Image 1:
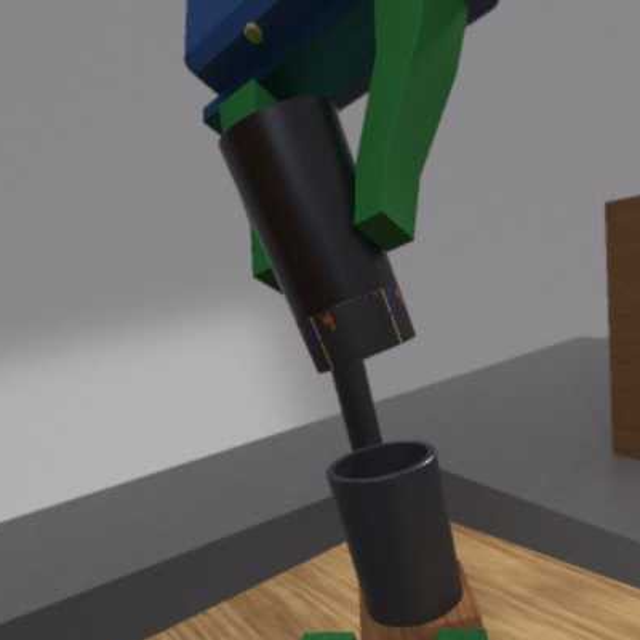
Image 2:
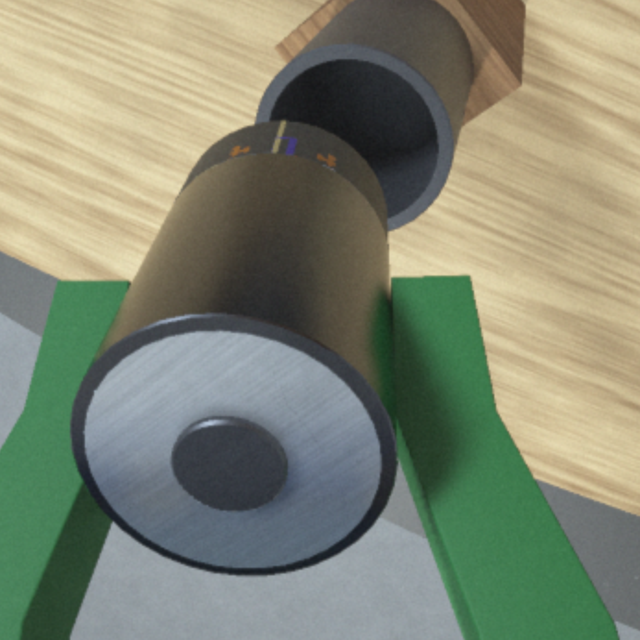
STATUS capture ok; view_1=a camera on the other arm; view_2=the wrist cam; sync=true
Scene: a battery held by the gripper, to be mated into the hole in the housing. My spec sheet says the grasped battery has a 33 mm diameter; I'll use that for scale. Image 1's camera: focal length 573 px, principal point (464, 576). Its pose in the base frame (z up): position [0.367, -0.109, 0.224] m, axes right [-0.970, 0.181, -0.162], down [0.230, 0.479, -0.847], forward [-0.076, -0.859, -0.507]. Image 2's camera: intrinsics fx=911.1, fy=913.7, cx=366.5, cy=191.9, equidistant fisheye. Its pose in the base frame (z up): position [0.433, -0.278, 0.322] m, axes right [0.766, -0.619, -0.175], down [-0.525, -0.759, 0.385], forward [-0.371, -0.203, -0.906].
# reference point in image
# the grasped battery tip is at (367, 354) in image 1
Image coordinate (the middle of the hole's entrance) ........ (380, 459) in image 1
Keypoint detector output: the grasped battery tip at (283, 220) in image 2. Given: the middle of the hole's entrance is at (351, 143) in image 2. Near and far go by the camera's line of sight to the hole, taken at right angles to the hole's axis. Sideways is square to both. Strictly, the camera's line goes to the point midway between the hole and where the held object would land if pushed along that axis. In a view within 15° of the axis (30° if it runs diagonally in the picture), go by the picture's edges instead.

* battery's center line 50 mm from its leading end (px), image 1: (295, 172)
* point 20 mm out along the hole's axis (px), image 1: (366, 402)
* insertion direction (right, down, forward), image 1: [0.16, 0.85, 0.51]
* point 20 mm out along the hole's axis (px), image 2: (329, 183)
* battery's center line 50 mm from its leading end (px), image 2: (243, 399)
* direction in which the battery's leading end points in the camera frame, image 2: [0.00, -0.36, 0.93]
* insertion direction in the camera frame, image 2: [0.18, -0.38, 0.91]
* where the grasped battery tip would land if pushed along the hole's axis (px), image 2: (329, 146)
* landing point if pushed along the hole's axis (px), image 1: (392, 459)

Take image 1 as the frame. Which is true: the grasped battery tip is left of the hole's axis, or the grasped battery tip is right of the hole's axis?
right

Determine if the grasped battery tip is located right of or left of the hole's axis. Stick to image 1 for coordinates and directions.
right

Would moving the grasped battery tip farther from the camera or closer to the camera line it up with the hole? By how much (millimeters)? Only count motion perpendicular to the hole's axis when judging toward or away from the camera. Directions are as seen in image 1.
farther, 2.2 mm

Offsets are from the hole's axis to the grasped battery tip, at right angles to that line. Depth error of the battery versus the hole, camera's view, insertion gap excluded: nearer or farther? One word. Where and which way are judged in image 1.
nearer

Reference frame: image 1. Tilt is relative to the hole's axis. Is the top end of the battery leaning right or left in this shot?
Left.

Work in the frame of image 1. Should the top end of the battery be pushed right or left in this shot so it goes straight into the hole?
Right.

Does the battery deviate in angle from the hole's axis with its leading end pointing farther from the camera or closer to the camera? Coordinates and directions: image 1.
closer
